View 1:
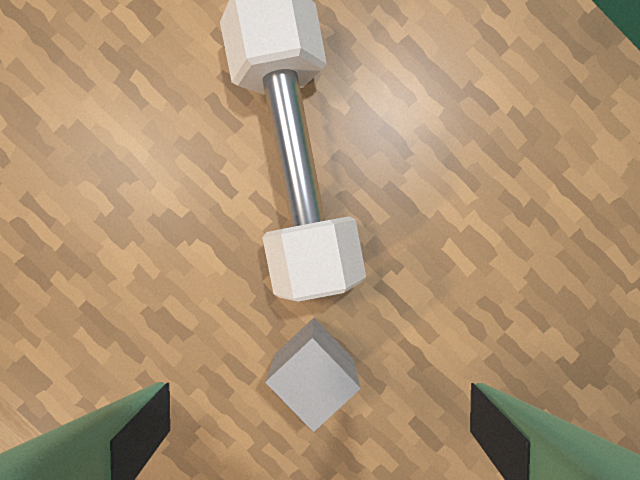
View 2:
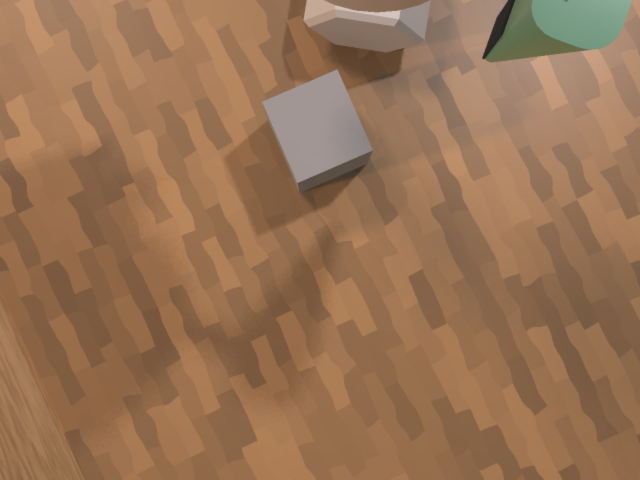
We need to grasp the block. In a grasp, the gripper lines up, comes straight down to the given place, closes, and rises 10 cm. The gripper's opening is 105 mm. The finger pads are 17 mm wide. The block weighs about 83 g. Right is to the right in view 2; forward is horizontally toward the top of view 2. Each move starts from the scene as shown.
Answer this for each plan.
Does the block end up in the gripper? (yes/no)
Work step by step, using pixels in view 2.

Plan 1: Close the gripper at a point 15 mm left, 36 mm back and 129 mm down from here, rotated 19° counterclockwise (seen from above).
Open fingertips: [224, 137] and [421, 139]
Their height above the table: 21 mm
Way in: clear.
The fingers overlap it by 29 mm from their tips.
Width at the pads: 51 mm
Once gripped, the pads press on it about 10° from head-on.
Weight: about 83 g
Center of mass: [317, 134], 2 mm horizontally from the middle of where it's gripped
The pads can hold that.
Answer: yes

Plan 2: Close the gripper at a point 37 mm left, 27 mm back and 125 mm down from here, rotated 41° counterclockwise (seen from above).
Open fingertips: [188, 154] and [373, 84]
Their height above the table: 24 mm
Way in: clear.
The fingers overlap it by 26 mm from their tips.
Width at the pads: 42 mm
Once gripped, the pads press on it head-on.
Weight: about 83 g
Center of mass: [317, 134], 17 mm horizontally from the middle of where it's gripped
The pads can hold that.
Answer: yes

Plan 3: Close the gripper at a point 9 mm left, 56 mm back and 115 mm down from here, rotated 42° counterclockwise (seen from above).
Open fingertips: [239, 210] and [427, 134]
Their height above the table: 35 mm
Way in: clear.
The fingers overlap it by 15 mm from their tips.
Width at the pads: 41 mm
Once gripped, the pads press on it head-on.
Weight: about 83 g
Center of mass: [317, 134], 20 mm horizontally from the middle of where it's gripped
The pads can hold that.
Answer: yes

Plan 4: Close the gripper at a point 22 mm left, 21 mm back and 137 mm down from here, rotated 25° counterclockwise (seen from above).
Open fingertips: [213, 122] and [405, 105]
Their height above the table: 13 mm
Way in: clear.
The fingers overlap it by 37 mm from their tips.
Width at the pads: 45 mm
Once gripped, the pads press on it about 10° from head-on.
Weight: about 83 g
Center of mass: [317, 134], 15 mm horizontally from the middle of where it's gripped
The pads can hold that.
Answer: yes

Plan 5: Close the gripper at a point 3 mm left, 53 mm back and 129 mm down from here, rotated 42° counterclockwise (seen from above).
Open fingertips: [253, 206] and [436, 133]
Their height above the table: 21 mm
Way in: clear.
The fingers overlap it by 29 mm from their tips.
Width at the pads: 41 mm
Once gripped, the pads press on it head-on.
Weight: about 83 g
Center of mass: [317, 134], 21 mm horizontally from the middle of where it's gripped
The pads can hold that.
Answer: yes
